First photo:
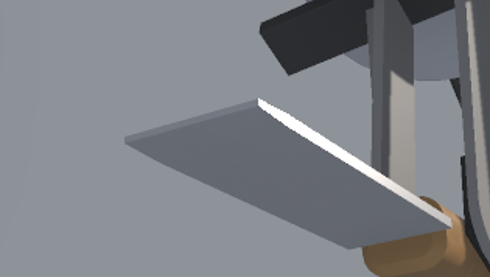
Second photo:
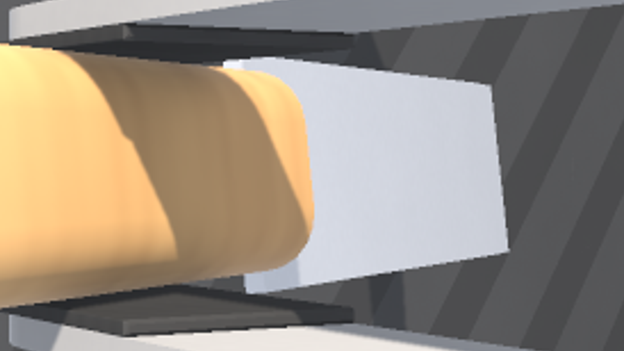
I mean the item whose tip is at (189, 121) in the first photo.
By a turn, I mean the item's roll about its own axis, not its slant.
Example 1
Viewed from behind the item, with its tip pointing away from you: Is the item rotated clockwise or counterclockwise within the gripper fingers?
Counterclockwise
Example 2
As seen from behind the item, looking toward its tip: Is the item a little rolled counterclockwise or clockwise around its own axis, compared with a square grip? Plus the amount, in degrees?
Counterclockwise, 6°
